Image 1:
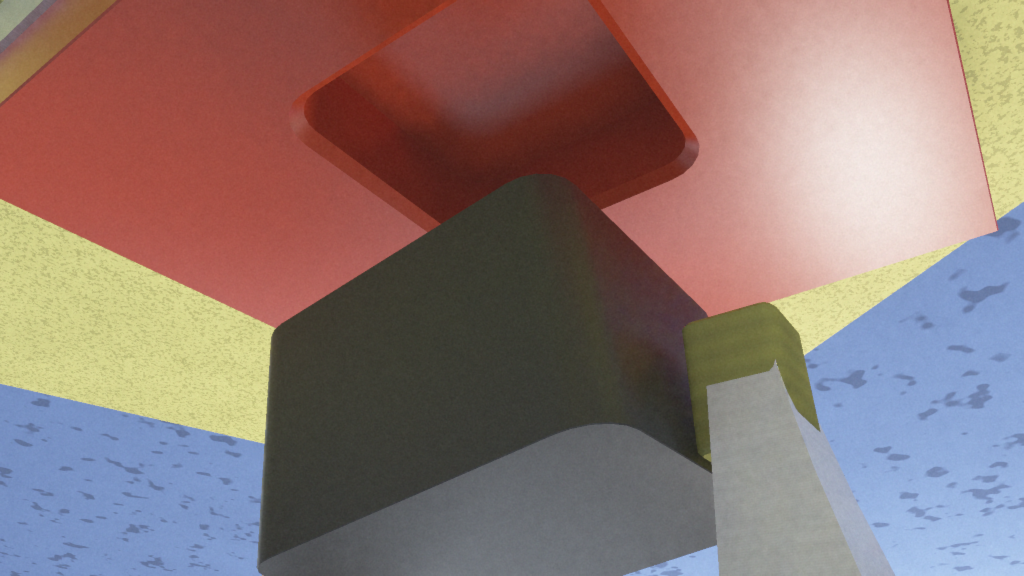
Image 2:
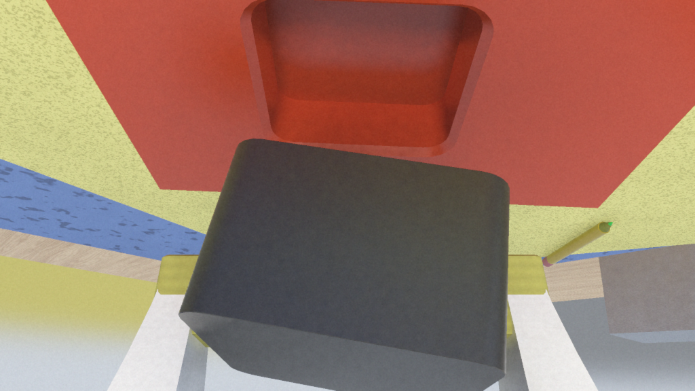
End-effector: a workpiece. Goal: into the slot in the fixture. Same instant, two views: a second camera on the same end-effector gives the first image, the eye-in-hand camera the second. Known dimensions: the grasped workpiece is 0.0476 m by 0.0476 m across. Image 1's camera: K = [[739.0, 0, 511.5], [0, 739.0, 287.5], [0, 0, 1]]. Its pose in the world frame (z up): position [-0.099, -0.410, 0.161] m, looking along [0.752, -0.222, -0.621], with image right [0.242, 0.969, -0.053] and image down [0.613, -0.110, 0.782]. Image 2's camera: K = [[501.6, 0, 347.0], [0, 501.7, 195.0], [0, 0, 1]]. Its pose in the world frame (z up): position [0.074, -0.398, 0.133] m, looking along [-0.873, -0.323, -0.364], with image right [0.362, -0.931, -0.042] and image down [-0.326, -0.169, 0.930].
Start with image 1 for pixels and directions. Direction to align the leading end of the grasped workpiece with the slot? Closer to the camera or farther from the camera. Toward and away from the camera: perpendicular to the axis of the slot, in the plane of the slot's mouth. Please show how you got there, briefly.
Image 1: leading end at [502, 332], slot at [501, 140]
Image 2: leading end at [366, 220], slot at [362, 92]
Let g be the gap along the axis, d the offset away from image 1's camera, and s the offset to the right in image 1
s ≈ -0.9 mm
In image 1 it looks 26.7 mm out along the axis: 0.74 g + 0.68 d = 26.7
In image 2 it looks 25.6 mm out along the axis: 0.75 g - 0.54 d - 0.39 s = 25.6
Solving: g = 34.7 mm, d = 1.5 mm
Answer: Closer

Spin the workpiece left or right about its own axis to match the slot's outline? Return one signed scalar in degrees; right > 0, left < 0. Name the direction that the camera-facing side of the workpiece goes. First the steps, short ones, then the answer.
Across its leading end, its midline runs from [380, 396] to [648, 256]
Matched to the slot, that would run from [378, 395] to [650, 257]
So it's rolled about 1° left
Answer: 1

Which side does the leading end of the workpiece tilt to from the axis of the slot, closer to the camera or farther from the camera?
Farther

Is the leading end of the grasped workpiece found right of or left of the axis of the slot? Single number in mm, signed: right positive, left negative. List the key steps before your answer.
Leading end at [502, 332], slot at [501, 140]
Gap along the axis ≈ 34.9 mm
Pushed straight in, it lands at [496, 147]
Its miss has a component of 5.3 px left
Scale that way ≈ 6.04 px/mm
Offset = 5.3 / 6.04 = 0.9 mm
Answer: -0.9

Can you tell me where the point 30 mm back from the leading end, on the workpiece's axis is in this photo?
[535, 544]

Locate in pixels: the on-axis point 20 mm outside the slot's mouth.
[505, 240]

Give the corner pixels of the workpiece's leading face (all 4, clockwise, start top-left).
[252, 340], [547, 156], [720, 325], [475, 437]

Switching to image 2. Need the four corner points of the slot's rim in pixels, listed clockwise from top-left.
[245, 4], [490, 14], [445, 154], [272, 146]

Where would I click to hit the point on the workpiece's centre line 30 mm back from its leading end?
[339, 370]

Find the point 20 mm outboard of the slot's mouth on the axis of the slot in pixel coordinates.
[360, 161]

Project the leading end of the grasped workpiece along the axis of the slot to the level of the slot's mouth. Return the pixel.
[369, 90]

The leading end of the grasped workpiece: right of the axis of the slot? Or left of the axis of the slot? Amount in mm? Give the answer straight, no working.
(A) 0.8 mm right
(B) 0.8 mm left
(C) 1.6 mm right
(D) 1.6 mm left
C
